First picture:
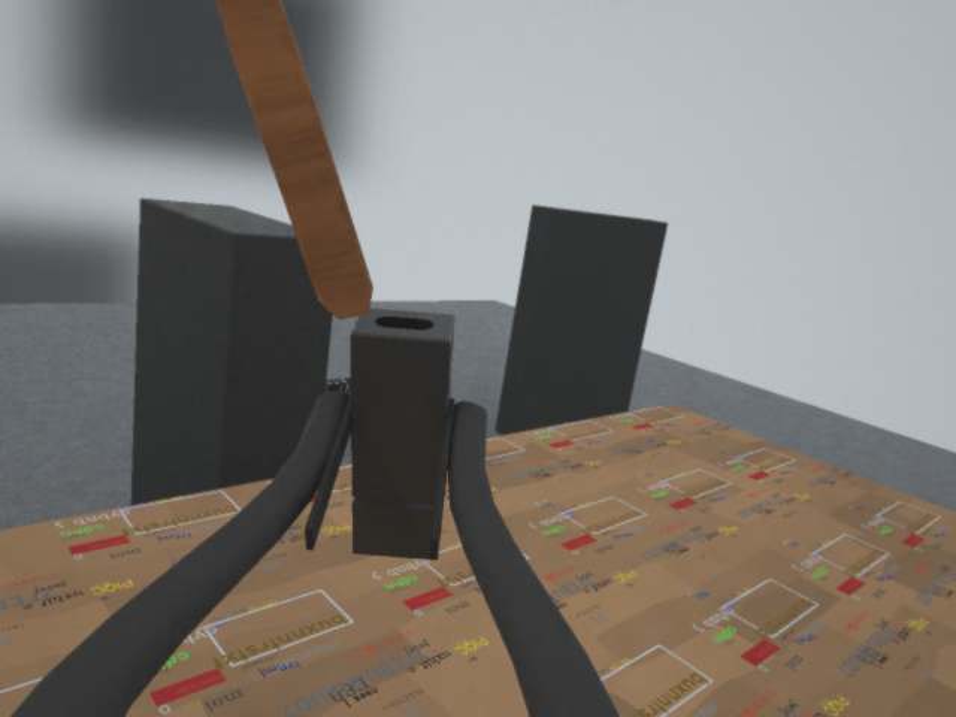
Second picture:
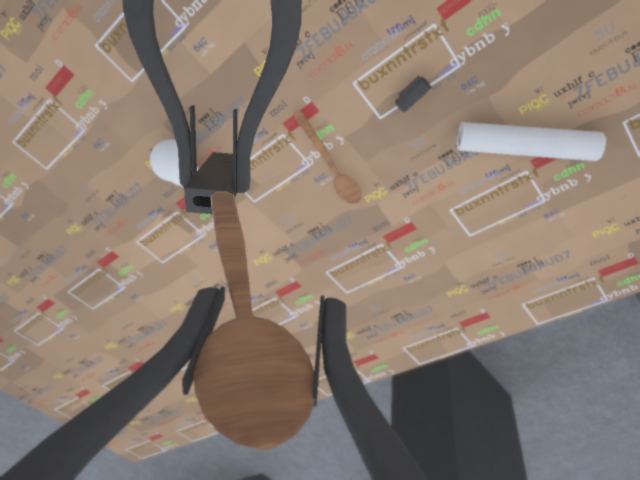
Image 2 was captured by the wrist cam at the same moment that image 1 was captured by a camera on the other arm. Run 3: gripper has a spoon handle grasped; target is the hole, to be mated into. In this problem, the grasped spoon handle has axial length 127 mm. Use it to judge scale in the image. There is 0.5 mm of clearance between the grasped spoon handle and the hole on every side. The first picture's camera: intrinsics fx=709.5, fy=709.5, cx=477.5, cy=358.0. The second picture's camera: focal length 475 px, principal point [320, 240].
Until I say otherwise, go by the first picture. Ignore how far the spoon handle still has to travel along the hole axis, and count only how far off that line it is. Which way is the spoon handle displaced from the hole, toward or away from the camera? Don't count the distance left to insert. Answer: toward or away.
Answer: toward

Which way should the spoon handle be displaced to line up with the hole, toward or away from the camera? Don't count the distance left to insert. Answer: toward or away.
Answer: away

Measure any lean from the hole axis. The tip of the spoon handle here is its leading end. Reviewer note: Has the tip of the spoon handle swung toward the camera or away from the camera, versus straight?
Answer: The tip has swung 3° toward the camera.

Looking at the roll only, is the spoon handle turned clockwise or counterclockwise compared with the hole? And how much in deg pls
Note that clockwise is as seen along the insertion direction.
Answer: 0 degrees

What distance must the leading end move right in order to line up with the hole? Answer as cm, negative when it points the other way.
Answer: 0.91

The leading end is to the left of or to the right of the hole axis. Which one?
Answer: left
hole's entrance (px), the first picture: [404, 323]
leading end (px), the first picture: [353, 314]
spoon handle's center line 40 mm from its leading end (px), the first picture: [272, 73]
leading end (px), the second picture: [221, 194]
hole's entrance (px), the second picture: [204, 201]
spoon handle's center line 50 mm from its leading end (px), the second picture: [232, 252]
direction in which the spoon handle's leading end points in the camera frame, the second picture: [-0.25, -0.47, 0.84]
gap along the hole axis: 0.35 cm
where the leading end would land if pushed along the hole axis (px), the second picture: [223, 190]
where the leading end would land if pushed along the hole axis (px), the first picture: [353, 332]

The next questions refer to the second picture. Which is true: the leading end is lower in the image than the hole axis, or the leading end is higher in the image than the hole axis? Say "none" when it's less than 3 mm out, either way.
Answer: higher
